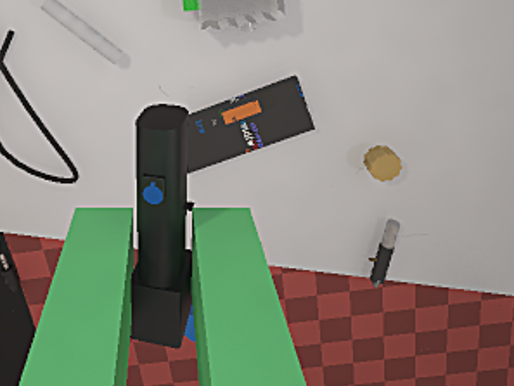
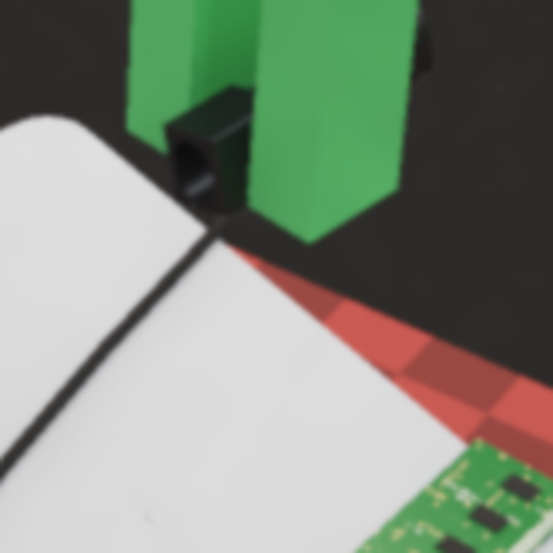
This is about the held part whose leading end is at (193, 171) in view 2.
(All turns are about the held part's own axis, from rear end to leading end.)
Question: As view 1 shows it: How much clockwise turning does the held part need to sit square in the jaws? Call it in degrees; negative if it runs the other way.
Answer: -14.2
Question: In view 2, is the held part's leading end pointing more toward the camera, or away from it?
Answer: toward
